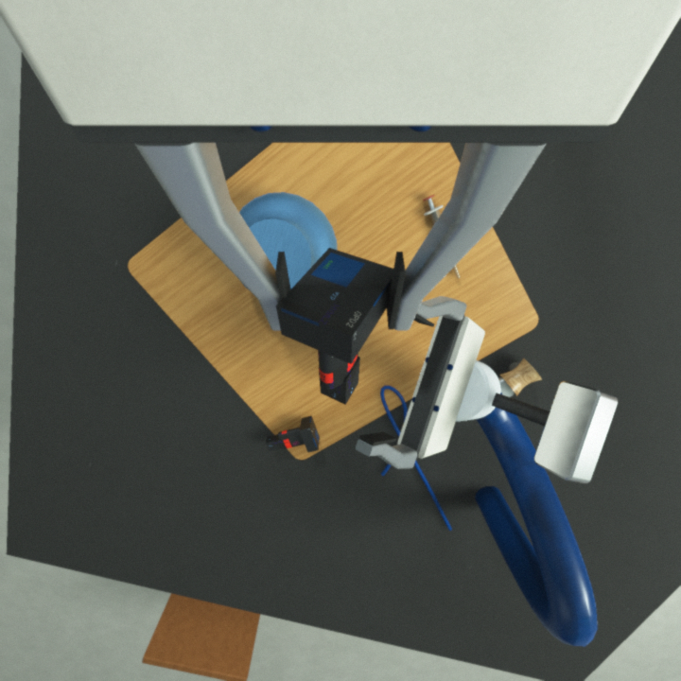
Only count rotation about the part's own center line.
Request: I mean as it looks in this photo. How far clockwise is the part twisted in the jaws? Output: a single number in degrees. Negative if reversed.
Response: 28

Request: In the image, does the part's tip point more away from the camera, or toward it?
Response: away

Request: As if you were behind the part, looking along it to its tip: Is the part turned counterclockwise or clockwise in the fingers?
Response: clockwise
